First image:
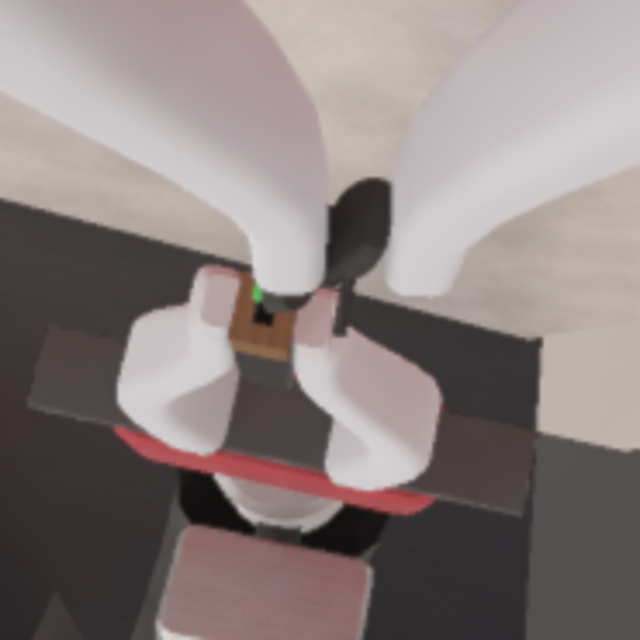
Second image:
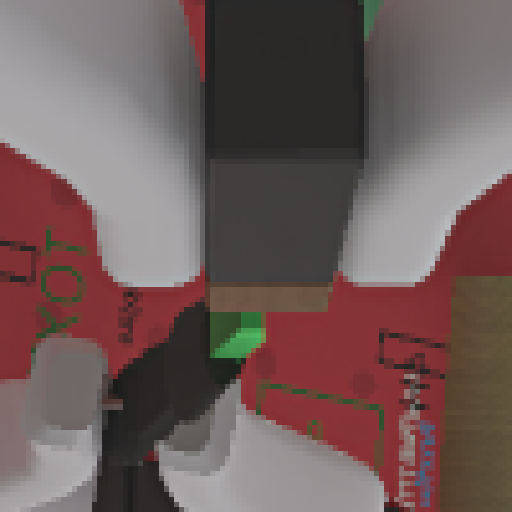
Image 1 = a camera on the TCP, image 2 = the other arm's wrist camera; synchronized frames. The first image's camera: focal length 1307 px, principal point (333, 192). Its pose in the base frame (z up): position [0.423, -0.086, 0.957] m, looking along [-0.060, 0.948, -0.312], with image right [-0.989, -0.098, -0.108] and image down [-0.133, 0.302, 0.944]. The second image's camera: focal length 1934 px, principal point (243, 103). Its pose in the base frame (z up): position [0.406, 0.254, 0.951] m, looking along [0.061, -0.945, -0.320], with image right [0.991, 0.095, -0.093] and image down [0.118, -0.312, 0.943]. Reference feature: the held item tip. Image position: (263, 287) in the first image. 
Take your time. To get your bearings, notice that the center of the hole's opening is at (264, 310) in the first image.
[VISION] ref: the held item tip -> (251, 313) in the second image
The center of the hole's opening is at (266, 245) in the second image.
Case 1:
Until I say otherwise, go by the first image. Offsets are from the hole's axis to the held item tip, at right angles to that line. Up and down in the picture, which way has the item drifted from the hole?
Down
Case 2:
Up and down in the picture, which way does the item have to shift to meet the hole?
Up
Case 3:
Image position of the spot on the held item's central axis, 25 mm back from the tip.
(312, 257)
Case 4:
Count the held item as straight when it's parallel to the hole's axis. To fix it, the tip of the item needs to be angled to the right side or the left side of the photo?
It needs to be angled to the right side.
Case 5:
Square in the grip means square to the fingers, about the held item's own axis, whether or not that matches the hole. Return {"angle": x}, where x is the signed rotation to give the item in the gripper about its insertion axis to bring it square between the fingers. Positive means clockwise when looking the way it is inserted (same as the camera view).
{"angle": -9}
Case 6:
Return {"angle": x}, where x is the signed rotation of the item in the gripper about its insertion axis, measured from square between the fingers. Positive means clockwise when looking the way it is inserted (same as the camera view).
{"angle": 9}
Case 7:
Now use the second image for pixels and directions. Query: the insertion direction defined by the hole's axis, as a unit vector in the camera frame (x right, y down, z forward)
[0.02, -0.33, -0.94]
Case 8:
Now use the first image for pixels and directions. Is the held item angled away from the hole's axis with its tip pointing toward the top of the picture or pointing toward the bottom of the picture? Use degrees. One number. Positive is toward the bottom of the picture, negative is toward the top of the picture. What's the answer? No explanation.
-5
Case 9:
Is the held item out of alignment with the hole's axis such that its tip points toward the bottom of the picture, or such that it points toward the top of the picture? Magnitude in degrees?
5° up
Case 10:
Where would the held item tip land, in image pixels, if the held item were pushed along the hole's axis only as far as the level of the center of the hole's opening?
(267, 316)
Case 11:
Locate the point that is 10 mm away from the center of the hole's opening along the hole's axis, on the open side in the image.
(262, 295)
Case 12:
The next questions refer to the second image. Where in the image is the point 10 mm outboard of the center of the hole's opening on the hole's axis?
(262, 277)
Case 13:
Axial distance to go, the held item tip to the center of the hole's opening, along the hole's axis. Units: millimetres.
19.2 mm
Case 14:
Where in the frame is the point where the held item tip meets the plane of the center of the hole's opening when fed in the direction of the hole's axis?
(257, 255)
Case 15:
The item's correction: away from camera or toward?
Away from the camera.
